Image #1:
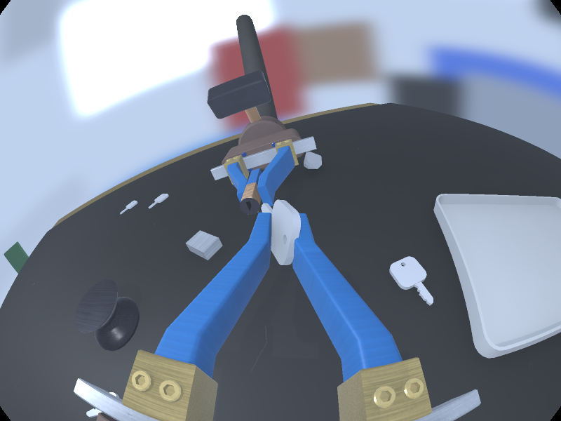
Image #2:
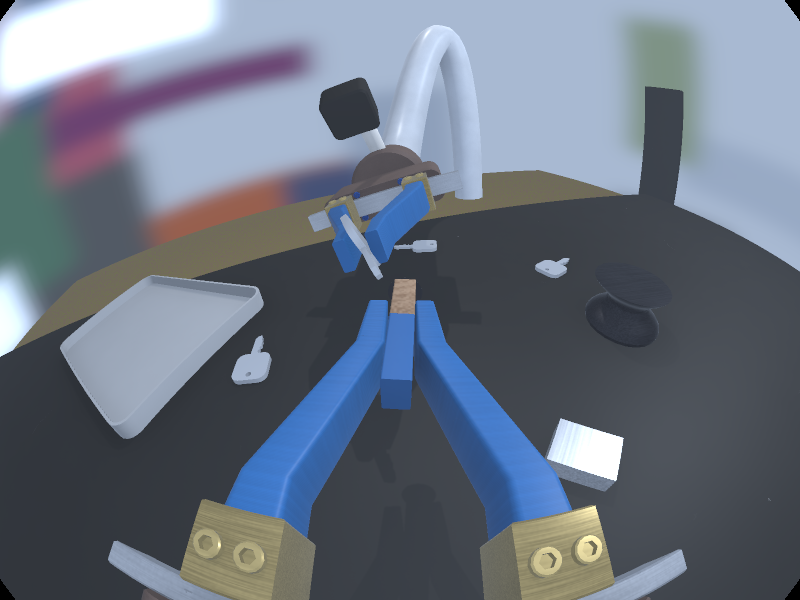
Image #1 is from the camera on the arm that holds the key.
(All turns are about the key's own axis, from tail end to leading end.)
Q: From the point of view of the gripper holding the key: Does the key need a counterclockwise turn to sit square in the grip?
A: yes
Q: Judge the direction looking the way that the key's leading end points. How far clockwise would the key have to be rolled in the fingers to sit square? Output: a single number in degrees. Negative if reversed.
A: -9.9
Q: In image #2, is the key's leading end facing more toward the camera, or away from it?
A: toward
